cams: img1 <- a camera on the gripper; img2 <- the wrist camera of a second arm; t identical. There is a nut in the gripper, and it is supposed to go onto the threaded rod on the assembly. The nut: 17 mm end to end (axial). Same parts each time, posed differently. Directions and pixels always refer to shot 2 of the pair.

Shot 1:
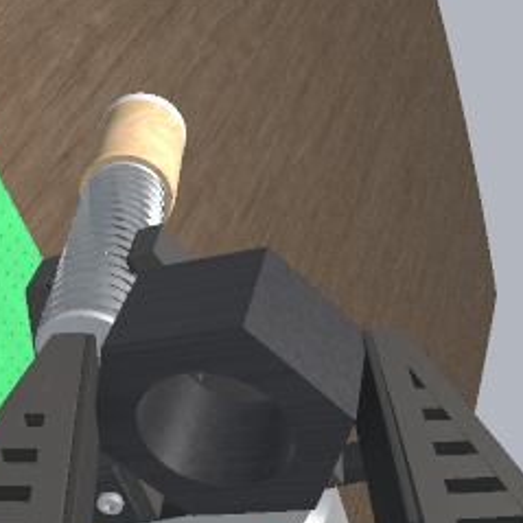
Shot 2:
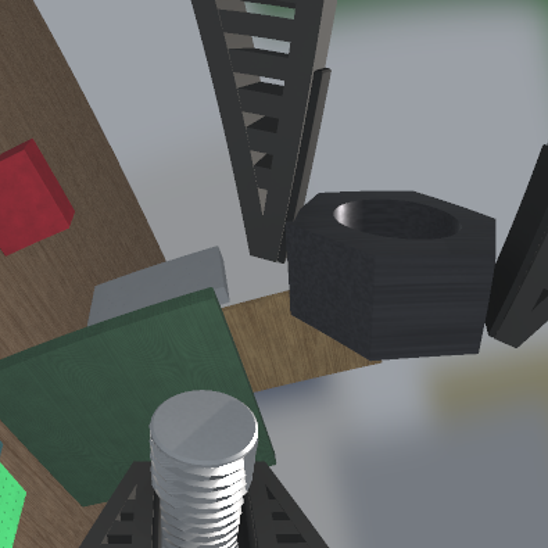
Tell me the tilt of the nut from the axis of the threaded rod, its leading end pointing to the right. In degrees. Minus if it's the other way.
10
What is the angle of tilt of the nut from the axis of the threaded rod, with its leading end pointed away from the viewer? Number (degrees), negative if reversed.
-1
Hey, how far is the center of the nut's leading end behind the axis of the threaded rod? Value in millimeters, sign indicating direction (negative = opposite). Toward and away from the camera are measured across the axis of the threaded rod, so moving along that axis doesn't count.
18.3
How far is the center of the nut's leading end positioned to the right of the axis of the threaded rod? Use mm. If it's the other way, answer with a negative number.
28.6
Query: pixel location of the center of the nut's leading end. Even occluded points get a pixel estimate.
(392, 308)
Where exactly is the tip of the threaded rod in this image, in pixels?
(204, 422)
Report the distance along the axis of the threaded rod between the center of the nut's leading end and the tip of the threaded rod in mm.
20.1 mm

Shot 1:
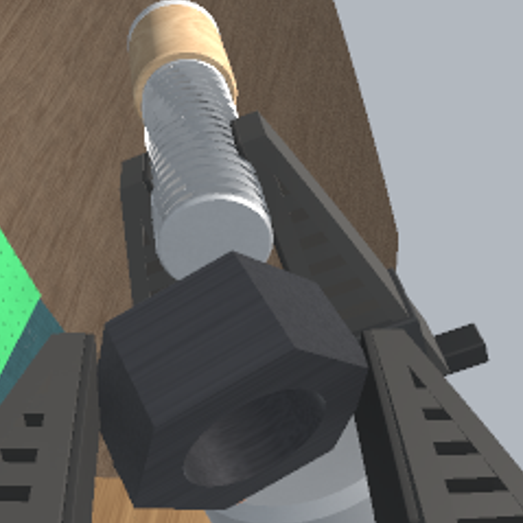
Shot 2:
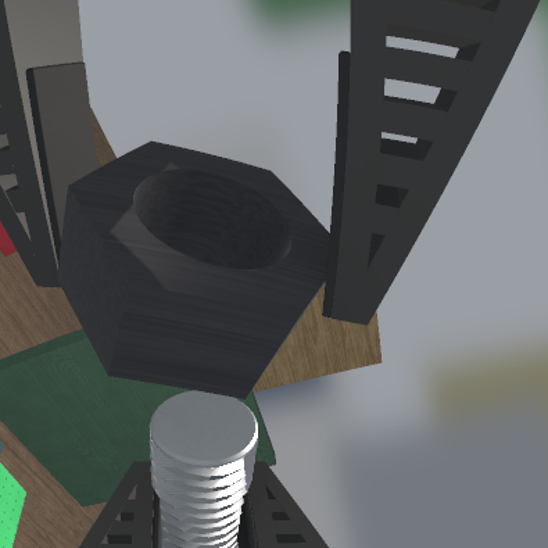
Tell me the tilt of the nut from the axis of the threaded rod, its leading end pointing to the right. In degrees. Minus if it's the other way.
-15
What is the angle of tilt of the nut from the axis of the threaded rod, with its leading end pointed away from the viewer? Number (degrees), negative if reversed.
15
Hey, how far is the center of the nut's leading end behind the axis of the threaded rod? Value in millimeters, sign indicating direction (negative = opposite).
1.3
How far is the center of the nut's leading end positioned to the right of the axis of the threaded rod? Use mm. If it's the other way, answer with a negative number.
-4.4
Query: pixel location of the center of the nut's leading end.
(180, 302)
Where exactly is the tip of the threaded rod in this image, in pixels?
(204, 422)
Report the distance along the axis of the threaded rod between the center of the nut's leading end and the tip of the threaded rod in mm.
23.5 mm
